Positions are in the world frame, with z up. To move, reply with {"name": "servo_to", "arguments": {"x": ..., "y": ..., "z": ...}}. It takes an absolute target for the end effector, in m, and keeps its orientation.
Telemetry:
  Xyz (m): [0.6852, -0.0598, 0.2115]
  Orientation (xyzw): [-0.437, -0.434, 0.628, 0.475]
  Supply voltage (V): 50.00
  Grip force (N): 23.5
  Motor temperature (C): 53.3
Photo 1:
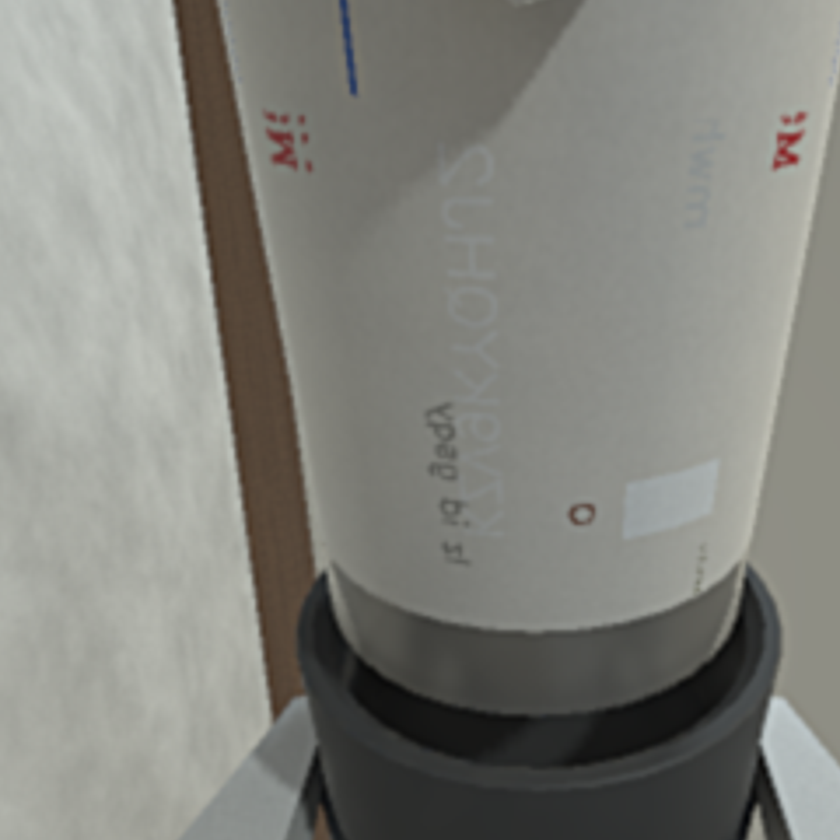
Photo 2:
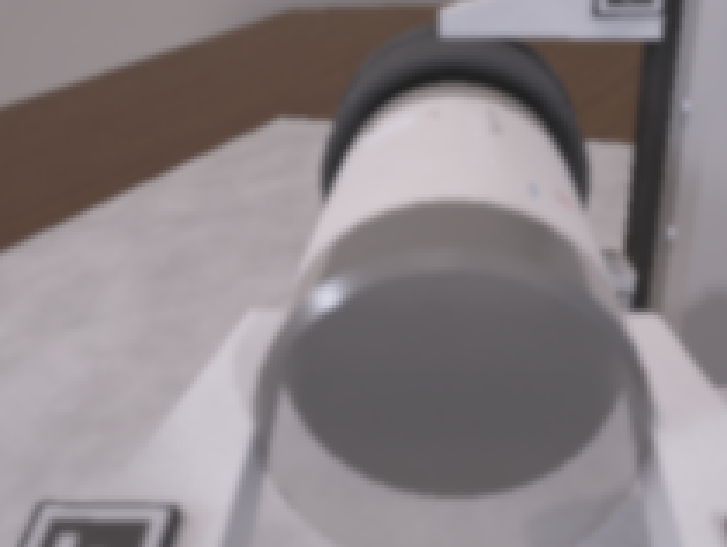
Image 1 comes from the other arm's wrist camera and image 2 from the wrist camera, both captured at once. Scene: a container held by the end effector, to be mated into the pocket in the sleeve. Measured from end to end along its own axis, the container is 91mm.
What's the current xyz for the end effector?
[0.6852, -0.0598, 0.2115]
